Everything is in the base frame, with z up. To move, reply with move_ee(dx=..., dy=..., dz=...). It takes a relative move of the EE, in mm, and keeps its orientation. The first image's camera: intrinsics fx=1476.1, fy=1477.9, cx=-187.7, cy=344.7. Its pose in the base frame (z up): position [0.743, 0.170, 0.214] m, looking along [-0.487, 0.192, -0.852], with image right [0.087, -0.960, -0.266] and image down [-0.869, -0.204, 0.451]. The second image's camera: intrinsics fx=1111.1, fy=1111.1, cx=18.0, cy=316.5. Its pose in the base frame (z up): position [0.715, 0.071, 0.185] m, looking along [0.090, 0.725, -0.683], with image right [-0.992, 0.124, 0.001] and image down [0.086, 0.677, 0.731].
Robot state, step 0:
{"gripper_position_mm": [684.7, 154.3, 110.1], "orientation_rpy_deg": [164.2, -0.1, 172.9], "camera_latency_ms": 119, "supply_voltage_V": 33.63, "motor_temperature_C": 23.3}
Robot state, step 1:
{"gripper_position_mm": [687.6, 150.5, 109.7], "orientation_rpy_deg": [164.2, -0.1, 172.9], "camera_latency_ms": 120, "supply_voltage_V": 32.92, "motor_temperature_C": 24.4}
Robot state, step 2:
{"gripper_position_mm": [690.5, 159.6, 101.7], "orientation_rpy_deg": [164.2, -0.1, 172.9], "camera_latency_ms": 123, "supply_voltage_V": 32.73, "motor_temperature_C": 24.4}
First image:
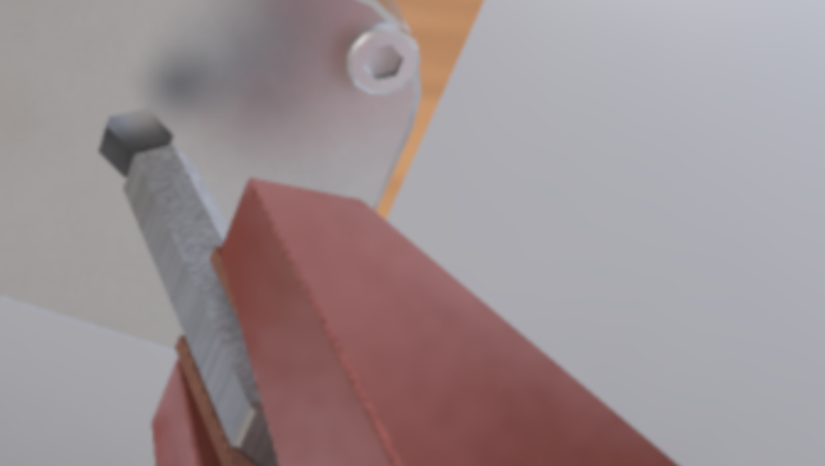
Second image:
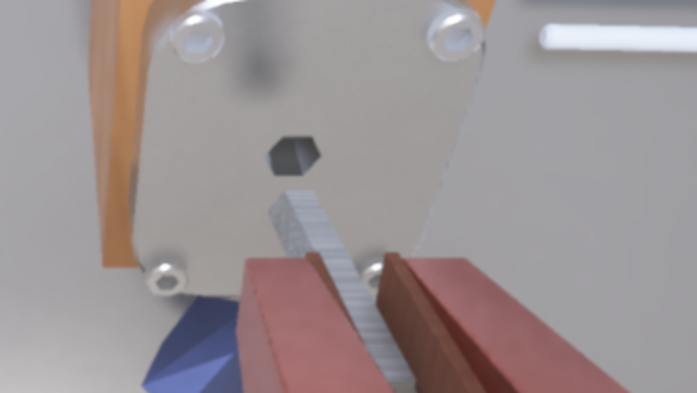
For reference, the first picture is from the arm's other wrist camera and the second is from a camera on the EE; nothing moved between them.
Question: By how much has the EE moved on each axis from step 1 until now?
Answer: [2.9, 9.1, -8.0]
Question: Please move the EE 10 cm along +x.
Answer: move_ee(dx=100.0, dy=0.0, dz=0.0)
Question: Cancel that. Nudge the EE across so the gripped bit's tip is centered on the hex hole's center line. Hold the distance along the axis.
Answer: move_ee(dx=-2.3, dy=2.9, dz=0.0)
